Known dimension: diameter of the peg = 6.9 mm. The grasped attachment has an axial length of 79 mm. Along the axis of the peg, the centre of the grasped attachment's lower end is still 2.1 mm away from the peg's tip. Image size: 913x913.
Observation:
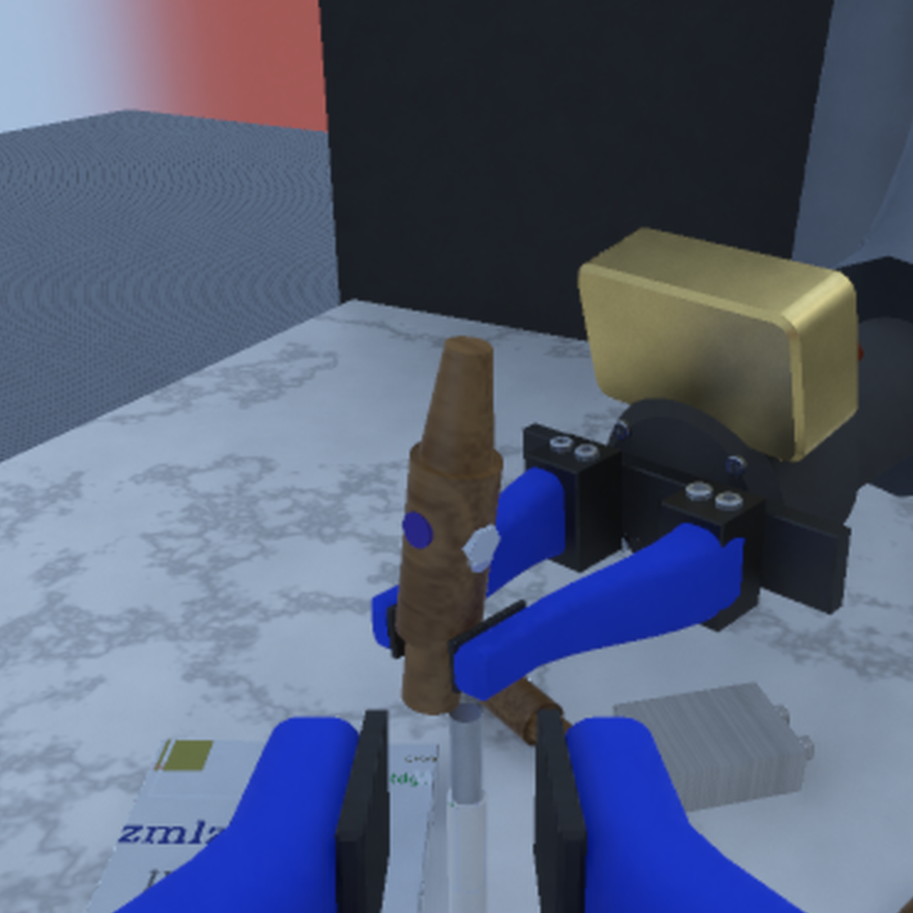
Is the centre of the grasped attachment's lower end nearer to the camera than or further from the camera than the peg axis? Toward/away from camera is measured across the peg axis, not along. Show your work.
Lower end at (431, 697), peg at (465, 712)
Gap along the axis ≈ 2.1 mm
Pushed straight on, it lands at (431, 704)
Its miss has a component of 9.0 px further from the camera
Scale that way ≈ 2.89 px/mm
Offset = 9.0 / 2.89 = 3.1 mm
So: further

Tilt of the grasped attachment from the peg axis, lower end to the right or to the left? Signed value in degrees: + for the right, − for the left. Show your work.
Lower end at (431, 697)
50 mm back along its center line: (453, 488)
If it were straight, that would be at (423, 483)
The difference has a component of 29.5 px to the right
At about 5.32 px/mm, that's 29.5 / 5.32 = 5.5 mm
Its tail end leans asin(5.5 / 50) = 6° that way, so its lower end points to the left
So: -6

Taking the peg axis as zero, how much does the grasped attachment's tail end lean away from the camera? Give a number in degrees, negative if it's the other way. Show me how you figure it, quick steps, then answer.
If it were straight, the grasped attachment would be seen about 53° from end-on
It's seen about 52° from end-on
Its tail end leans 53 - 52 = 1° nearer to the camera, so its lower end points further from the camera
So: -1
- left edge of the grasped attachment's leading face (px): (400, 695)
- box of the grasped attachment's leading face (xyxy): [401, 678, 460, 716]
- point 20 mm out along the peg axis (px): (464, 633)
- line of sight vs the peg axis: 52°
